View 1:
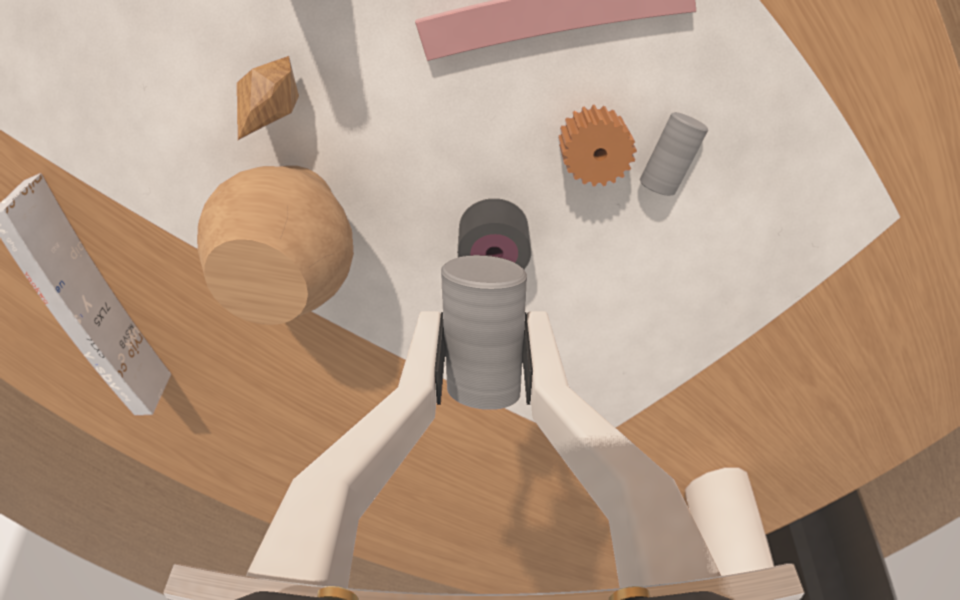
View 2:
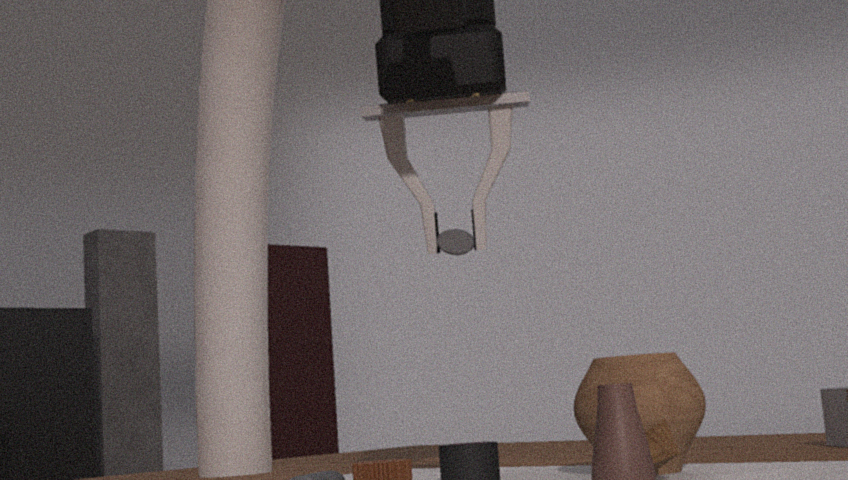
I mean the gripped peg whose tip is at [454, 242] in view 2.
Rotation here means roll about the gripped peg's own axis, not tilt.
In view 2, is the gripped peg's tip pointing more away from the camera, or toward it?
Toward

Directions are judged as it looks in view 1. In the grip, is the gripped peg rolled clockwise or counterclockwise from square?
Clockwise

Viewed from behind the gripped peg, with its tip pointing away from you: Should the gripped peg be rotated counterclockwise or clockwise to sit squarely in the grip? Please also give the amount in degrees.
Clockwise, 14°
